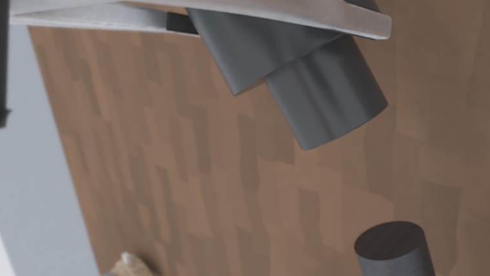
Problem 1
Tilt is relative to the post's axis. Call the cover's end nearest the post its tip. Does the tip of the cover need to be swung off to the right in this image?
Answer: No.
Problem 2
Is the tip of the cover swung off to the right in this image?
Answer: Yes.
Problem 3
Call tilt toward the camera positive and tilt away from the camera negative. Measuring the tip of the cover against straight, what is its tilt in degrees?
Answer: +6°
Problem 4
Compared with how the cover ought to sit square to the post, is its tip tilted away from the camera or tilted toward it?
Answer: Toward it
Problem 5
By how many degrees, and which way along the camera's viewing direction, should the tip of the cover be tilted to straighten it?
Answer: 6° away from the camera
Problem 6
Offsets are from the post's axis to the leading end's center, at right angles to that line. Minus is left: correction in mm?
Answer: 3 mm
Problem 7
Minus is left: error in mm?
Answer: -3 mm
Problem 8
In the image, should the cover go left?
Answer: No
